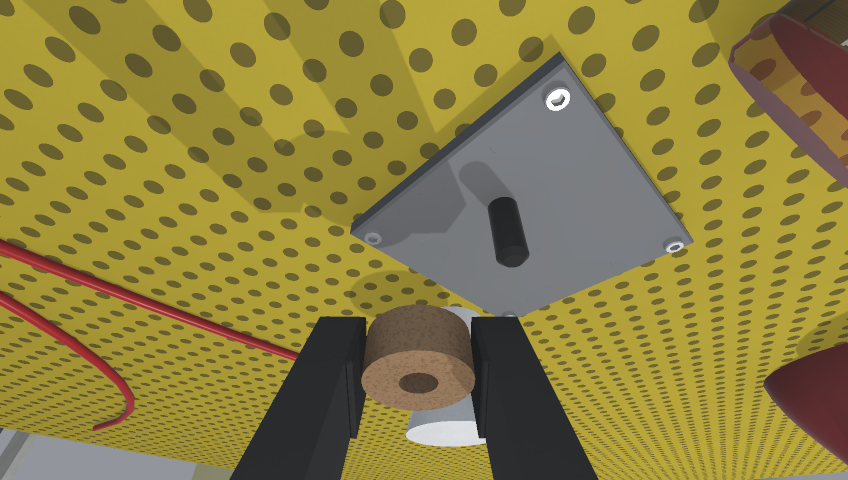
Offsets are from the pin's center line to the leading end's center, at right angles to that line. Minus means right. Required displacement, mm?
-28 mm
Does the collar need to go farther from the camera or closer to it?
Closer to the camera, by 21 mm.
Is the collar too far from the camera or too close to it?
Too far from the camera, by 21 mm.
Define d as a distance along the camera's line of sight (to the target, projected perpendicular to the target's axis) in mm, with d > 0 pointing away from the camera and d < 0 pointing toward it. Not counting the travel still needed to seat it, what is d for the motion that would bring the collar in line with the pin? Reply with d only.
-21
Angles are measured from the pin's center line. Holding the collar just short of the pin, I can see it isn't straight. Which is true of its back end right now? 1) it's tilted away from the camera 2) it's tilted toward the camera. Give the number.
2
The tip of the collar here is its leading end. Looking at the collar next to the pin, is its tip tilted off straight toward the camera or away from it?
Its tip is tilted off away from the camera.
